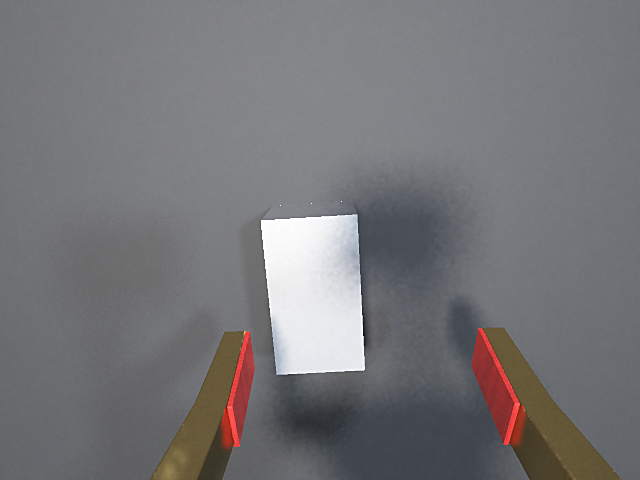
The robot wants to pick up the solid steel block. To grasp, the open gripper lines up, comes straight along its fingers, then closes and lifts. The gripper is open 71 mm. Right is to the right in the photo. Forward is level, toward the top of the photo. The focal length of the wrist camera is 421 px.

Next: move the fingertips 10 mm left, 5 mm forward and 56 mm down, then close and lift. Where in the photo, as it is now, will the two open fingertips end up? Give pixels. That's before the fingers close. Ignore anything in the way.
[251, 278] and [409, 275]

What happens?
It's held firmly, and lifts cleanly.

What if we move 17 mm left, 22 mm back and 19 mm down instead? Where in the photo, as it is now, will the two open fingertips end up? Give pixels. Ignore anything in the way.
[218, 376] and [406, 374]

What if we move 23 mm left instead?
[180, 349] and [400, 346]

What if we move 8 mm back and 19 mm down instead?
[262, 346] and [455, 343]
